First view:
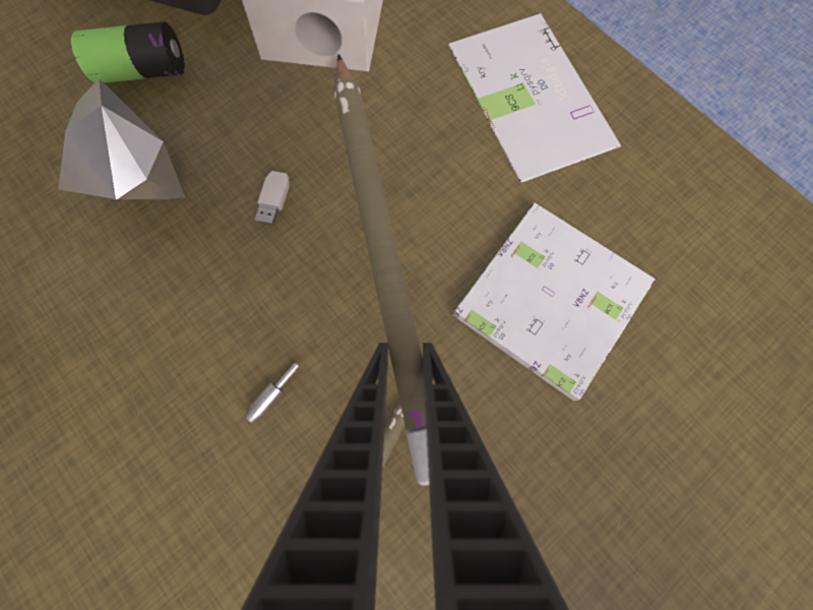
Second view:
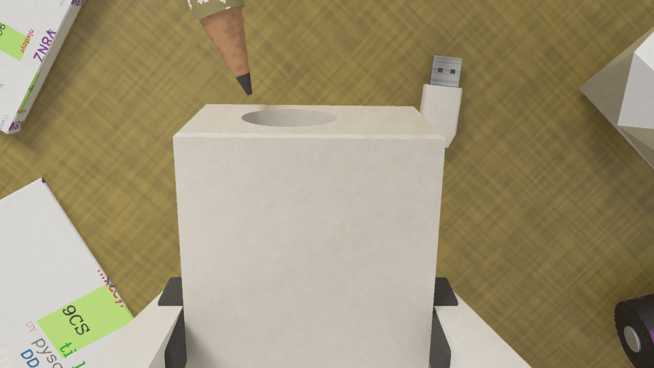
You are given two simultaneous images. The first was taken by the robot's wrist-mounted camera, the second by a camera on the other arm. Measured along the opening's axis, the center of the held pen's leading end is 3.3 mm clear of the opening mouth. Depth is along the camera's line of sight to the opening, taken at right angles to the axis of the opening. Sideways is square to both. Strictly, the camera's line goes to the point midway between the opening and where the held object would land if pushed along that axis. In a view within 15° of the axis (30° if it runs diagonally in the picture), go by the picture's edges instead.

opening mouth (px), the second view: (289, 117)

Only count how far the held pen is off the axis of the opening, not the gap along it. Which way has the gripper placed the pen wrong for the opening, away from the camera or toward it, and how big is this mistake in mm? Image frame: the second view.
Away from the camera, 4.8 mm.

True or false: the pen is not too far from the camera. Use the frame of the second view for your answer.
False

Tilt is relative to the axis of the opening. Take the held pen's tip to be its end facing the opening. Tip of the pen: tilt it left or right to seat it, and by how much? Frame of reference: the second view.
Left by 19°

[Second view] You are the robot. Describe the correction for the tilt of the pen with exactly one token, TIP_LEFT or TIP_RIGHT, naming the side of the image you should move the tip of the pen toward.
TIP_LEFT

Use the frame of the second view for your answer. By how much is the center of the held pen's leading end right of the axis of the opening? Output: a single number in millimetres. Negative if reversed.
-6.9

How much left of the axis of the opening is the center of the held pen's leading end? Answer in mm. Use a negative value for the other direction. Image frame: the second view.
6.9

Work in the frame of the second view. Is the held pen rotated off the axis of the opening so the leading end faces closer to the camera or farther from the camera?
closer

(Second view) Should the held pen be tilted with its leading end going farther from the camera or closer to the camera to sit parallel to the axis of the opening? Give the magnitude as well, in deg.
farther, 5°
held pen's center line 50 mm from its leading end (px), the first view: (365, 173)
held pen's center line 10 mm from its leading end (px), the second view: (230, 40)
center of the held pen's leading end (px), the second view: (249, 94)
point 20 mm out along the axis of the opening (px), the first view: (307, 77)
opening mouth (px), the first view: (318, 35)
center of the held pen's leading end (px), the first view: (338, 55)
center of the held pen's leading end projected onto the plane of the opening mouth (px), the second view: (250, 112)
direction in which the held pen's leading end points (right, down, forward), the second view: [0.32, 0.92, 0.22]
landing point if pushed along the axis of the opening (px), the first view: (340, 48)

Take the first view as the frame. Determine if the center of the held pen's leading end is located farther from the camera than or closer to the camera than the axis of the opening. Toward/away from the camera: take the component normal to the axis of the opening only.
farther

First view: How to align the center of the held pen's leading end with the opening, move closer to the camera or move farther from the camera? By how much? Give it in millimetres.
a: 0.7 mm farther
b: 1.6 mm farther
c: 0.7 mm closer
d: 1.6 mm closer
d
